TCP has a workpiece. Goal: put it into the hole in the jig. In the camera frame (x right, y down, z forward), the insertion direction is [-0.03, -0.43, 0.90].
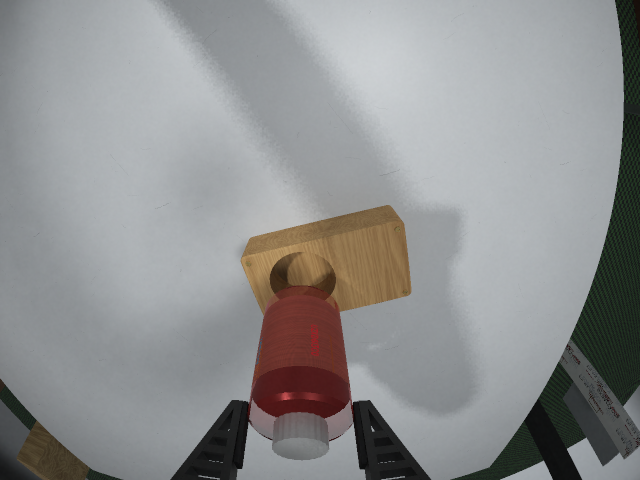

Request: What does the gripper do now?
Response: It's lined up and straight, so push it straight in.
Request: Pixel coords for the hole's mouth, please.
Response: (302, 281)
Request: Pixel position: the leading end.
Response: (302, 314)
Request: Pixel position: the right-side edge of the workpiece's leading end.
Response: (336, 314)
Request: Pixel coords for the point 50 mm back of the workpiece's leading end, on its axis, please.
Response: (301, 378)
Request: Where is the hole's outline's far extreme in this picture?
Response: (302, 307)
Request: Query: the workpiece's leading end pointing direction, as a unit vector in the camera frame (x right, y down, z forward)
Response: [-0.03, -0.43, 0.90]
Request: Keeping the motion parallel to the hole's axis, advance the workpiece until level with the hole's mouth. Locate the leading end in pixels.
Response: (303, 281)
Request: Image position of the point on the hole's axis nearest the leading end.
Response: (301, 314)
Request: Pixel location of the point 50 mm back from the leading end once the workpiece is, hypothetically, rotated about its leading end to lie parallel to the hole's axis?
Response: (300, 378)
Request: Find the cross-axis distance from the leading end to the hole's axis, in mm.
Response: 0.3 mm
